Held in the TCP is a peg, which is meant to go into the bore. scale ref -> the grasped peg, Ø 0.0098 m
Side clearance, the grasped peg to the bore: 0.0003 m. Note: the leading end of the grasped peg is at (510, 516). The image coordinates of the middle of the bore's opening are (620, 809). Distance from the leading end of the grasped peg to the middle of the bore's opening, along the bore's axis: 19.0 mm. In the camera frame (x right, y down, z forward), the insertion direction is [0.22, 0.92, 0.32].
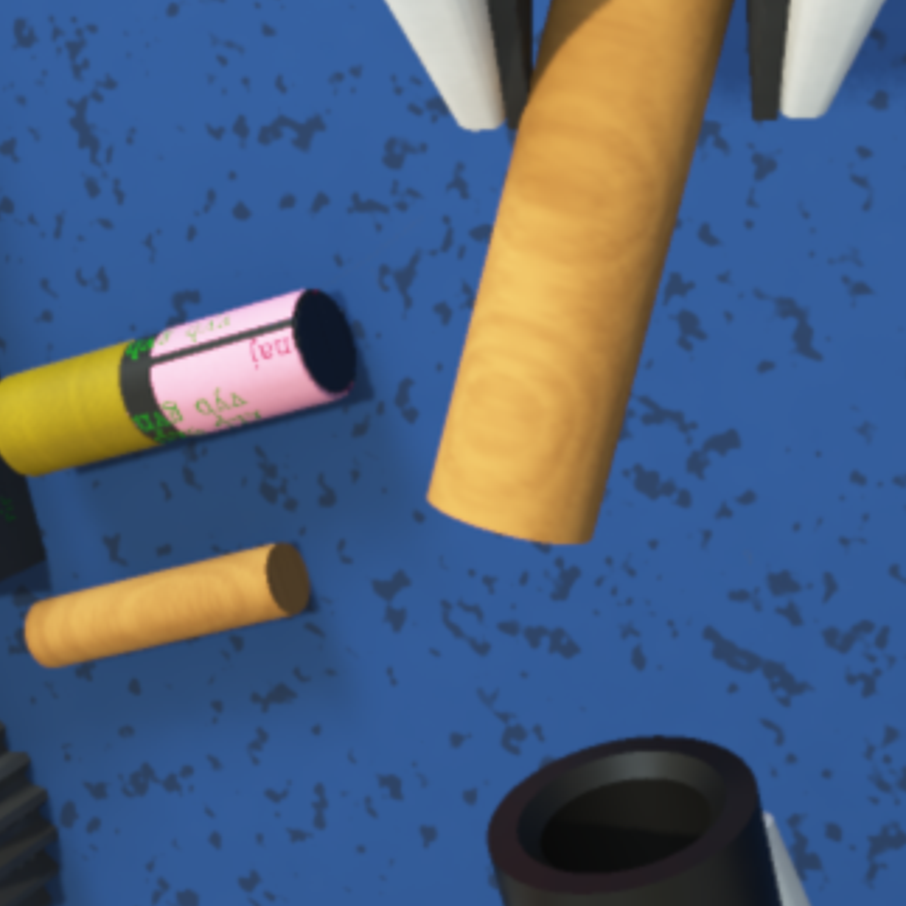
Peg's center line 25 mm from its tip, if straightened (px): (404, 91)
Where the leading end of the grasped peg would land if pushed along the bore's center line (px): (580, 796)
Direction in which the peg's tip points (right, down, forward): [-0.25, 0.96, 0.15]

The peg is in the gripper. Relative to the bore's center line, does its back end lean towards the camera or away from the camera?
Away

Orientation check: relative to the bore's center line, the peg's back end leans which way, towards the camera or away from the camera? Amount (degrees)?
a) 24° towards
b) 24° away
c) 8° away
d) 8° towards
c

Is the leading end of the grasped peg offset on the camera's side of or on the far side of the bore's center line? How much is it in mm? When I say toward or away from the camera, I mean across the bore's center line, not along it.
Far side, 2.6 mm

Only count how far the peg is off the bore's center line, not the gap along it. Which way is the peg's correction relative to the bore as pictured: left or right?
Right

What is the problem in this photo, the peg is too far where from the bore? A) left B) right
A
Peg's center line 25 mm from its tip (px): (619, 89)
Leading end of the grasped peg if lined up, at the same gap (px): (551, 523)
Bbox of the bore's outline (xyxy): [536, 761, 706, 861]

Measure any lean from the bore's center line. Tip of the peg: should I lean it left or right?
Right.

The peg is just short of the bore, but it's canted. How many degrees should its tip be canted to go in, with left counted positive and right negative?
-28°
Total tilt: 29°
